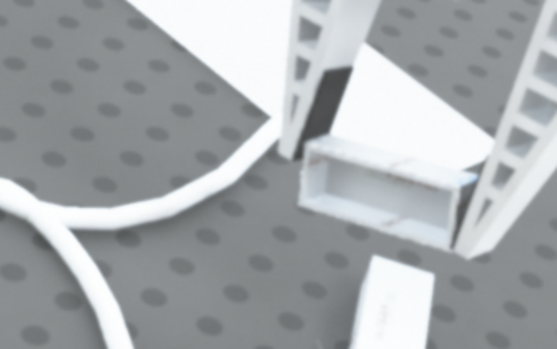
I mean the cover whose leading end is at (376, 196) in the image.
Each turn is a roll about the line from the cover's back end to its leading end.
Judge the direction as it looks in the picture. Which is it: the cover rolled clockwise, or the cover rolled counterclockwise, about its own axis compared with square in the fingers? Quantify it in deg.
counterclockwise, 13 deg
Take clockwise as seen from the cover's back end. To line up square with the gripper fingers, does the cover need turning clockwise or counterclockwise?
counterclockwise
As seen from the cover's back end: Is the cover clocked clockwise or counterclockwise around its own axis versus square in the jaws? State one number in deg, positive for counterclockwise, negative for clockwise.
-13
